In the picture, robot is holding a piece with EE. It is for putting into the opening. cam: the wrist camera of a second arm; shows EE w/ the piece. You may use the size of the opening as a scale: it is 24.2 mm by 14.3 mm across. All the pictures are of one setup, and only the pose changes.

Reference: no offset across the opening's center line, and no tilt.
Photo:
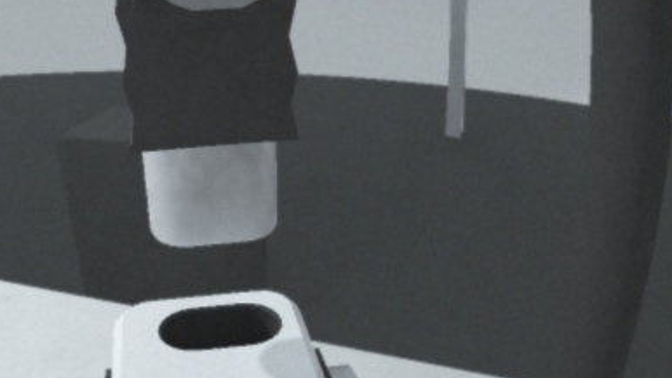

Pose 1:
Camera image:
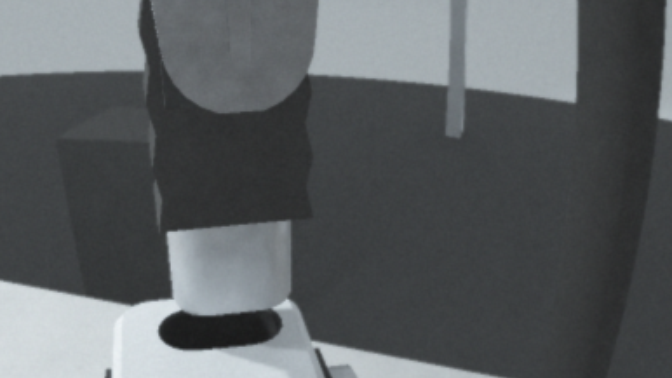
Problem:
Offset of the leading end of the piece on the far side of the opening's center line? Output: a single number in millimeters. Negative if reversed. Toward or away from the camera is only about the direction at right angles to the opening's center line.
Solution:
1.2

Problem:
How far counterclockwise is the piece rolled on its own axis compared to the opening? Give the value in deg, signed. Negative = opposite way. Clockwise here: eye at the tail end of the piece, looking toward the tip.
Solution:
1

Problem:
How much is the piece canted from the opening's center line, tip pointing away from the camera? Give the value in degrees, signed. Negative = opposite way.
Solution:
-4
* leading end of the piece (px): (232, 296)

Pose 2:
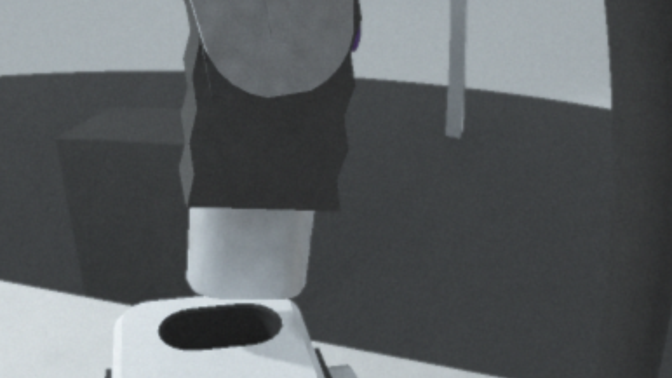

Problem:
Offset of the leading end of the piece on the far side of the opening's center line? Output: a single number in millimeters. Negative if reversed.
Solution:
1.8

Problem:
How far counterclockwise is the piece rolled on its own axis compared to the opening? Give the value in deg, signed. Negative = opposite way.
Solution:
0

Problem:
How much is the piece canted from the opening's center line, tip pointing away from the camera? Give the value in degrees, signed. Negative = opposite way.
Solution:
-5
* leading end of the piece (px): (246, 284)

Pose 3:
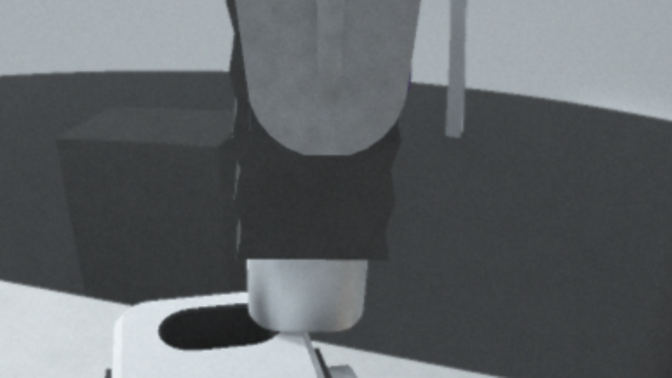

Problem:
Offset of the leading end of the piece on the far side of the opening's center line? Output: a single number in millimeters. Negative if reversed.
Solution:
2.9

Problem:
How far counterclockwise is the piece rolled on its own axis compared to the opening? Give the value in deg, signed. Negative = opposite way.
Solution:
-9

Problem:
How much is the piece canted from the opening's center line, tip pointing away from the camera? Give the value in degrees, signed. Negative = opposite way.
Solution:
3
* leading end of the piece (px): (305, 312)

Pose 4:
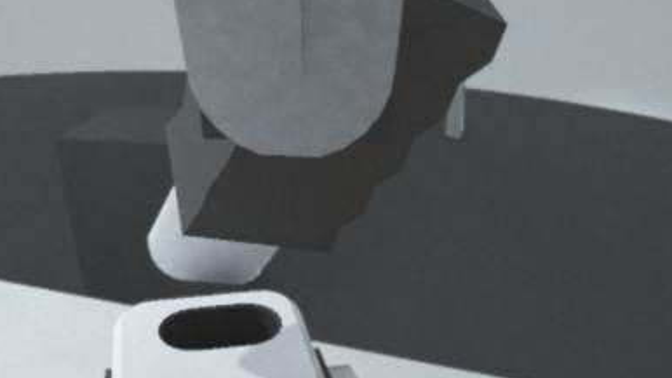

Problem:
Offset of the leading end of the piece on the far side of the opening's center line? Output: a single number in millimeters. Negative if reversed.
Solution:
2.0

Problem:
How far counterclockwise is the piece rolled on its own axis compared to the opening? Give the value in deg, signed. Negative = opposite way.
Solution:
7

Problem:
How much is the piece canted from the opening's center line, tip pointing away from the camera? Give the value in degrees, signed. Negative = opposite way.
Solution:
26
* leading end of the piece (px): (204, 254)

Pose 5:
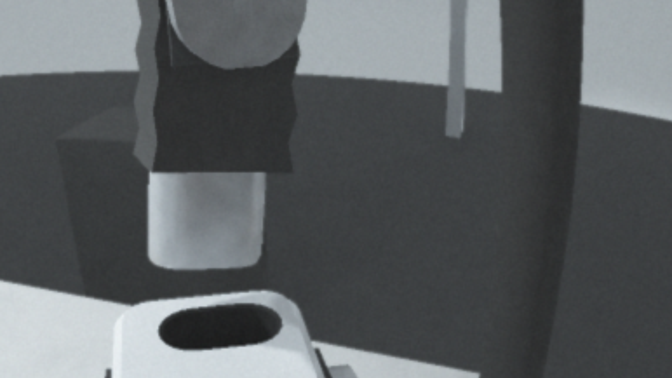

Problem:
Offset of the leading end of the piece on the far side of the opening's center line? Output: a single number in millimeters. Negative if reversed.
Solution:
9.2

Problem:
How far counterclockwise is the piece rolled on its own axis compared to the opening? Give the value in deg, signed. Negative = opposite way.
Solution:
9

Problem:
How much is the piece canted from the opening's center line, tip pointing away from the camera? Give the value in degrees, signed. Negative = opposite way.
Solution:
-11
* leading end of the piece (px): (204, 258)

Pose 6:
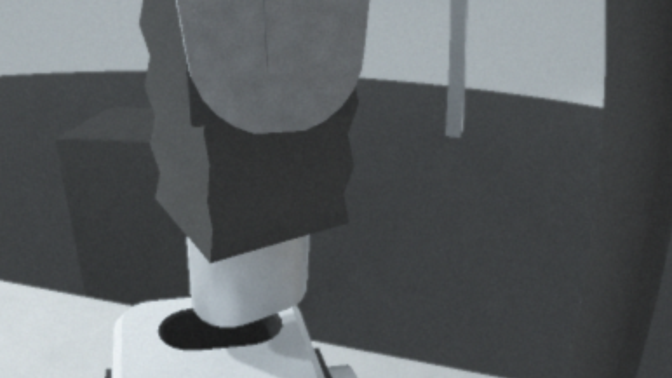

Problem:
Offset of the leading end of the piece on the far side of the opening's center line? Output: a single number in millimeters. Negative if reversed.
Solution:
-0.8

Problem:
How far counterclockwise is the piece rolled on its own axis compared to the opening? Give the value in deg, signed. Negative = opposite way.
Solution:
19

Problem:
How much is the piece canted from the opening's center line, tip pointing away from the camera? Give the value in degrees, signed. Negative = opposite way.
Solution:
6
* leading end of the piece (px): (249, 298)
